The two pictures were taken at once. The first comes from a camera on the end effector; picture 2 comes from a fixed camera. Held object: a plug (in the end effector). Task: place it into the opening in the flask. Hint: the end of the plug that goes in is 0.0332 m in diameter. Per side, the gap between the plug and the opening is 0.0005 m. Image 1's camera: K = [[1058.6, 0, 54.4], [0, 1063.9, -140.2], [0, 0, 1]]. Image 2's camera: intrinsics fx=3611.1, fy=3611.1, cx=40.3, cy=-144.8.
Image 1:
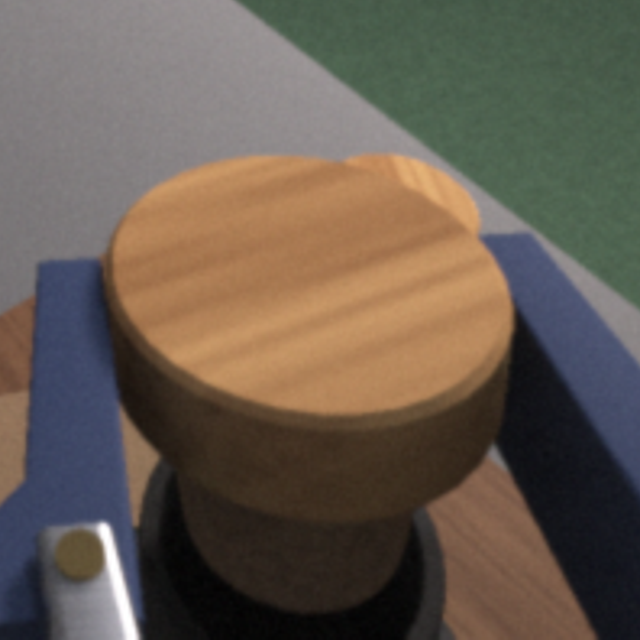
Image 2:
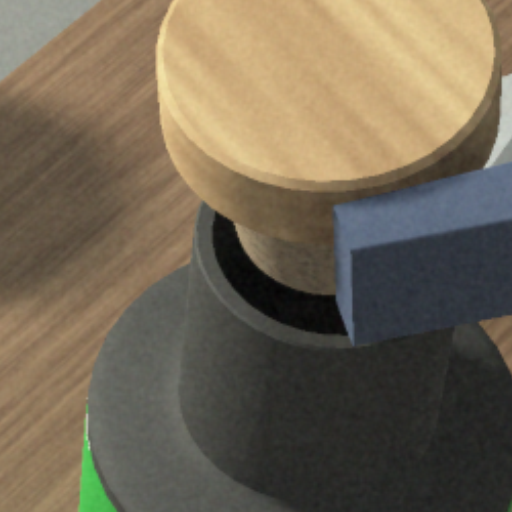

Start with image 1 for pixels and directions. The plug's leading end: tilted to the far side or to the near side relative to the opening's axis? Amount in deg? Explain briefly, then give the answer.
Leading end at (291, 506)
30 mm back along its center line: (298, 314)
If it were straight, that would be at (309, 337)
The difference has a component of 21.8 px to the far side
At about 6.67 px/mm, that's 21.8 / 6.67 = 3.3 mm
Its top leans asin(3.3 / 30) = 6° that way, so its leading end points to the near side
Final answer: near side, 6 degrees
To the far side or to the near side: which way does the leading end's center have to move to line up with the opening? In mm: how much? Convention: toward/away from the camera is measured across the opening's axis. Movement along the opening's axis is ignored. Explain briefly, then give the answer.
Image 1: leading end at (291, 506), opening at (288, 535)
Image 2: leading end at (333, 214), opening at (330, 239)
Let g be the gap along the axis, d the offset away from image 1's camera, and s the offset to the right in image 1
s ≈ 0.0 mm
In image 1 it looks 3.3 mm out along the axis: 0.56 g + 0.83 d = 3.3
In image 2 it looks -0.1 mm across the axis (right is positive): -1.0 d - 0.07 s = -0.1
Solving: g = 5.7 mm, d = 0.1 mm
Final answer: near side, 0.1 mm
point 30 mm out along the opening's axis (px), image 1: (305, 372)
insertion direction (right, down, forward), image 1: [0.02, 0.91, 0.42]
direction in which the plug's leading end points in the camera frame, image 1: [0.04, 0.95, 0.30]
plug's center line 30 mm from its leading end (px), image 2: (329, 82)
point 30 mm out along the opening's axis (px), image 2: (350, 102)
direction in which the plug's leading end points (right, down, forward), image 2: [0.08, 0.67, 0.74]
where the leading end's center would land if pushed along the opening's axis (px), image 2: (330, 239)
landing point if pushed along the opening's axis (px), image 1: (288, 534)
